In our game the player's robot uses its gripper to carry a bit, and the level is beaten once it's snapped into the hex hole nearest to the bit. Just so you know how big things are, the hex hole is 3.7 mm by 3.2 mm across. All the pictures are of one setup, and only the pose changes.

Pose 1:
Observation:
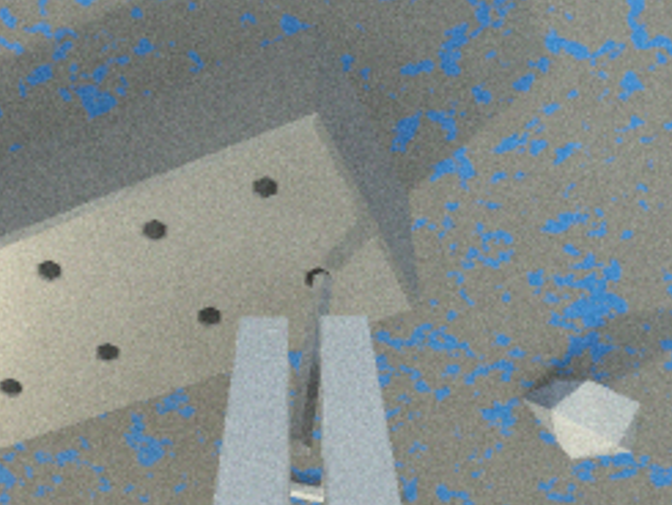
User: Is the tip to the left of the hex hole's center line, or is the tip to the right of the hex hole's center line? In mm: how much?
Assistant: Right, 0.7 mm
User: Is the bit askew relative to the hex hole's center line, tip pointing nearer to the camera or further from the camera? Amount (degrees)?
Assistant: Nearer, 1.9°
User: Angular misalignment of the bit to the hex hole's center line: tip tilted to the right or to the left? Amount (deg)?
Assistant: Right, 5.2°
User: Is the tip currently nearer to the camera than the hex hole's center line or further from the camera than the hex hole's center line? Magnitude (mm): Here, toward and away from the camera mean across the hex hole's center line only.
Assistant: Nearer, 1.3 mm
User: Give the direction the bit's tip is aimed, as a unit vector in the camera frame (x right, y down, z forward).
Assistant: [0.13, -0.45, 0.88]
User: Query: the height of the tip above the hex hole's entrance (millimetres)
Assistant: 1.8 mm

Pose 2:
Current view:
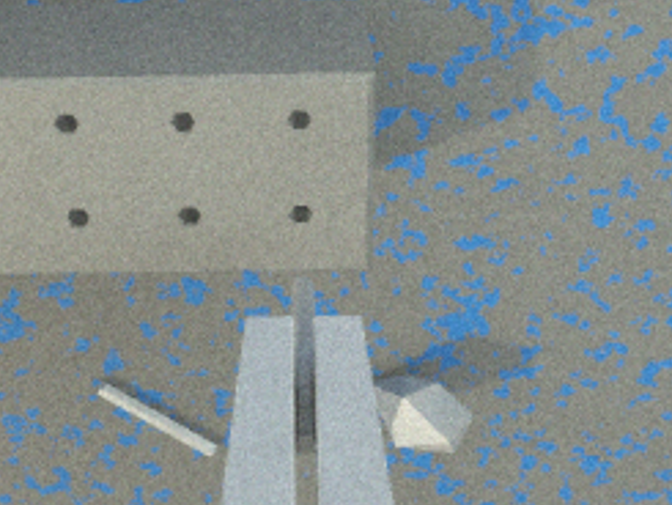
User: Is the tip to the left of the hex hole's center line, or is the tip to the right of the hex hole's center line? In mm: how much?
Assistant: 0.0 mm
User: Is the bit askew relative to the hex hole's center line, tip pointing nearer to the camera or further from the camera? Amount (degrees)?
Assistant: 0.0°
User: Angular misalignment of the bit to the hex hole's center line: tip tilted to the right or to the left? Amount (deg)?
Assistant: 0.0°
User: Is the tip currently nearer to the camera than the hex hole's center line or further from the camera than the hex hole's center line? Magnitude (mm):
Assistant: 0.0 mm
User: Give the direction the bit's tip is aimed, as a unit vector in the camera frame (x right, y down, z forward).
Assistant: [0.01, -0.41, 0.91]
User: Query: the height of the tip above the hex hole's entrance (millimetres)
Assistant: 17.0 mm
